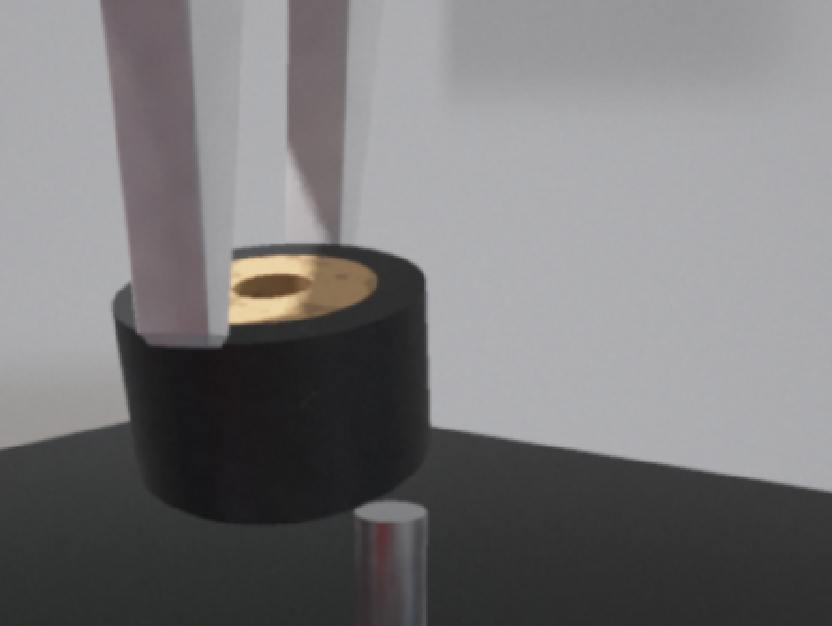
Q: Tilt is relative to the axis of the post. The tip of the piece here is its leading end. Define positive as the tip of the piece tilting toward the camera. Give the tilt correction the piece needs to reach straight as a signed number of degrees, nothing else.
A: 16
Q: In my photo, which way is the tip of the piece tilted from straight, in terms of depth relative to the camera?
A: Away from the camera
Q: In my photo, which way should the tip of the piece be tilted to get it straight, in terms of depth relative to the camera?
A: Toward the camera
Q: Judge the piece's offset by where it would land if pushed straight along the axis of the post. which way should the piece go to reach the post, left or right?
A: right
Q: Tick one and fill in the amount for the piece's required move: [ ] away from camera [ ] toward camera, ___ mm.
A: Toward camera, 3 mm
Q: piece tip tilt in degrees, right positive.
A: 3
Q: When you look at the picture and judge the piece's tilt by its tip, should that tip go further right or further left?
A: The tip should go further left.
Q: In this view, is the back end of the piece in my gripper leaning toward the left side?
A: Yes
